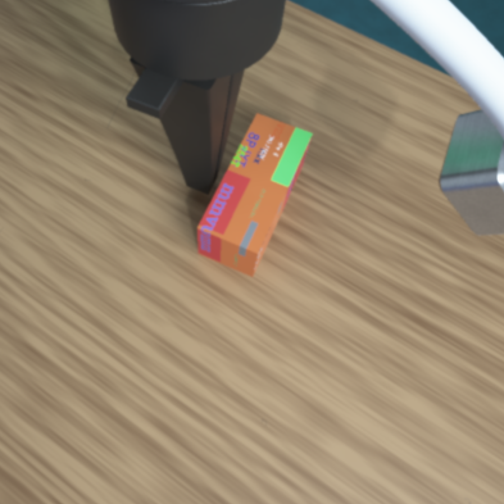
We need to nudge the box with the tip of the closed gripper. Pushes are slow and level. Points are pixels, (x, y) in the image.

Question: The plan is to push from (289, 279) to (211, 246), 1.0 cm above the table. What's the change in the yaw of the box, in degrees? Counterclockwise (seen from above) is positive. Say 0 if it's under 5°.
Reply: -39
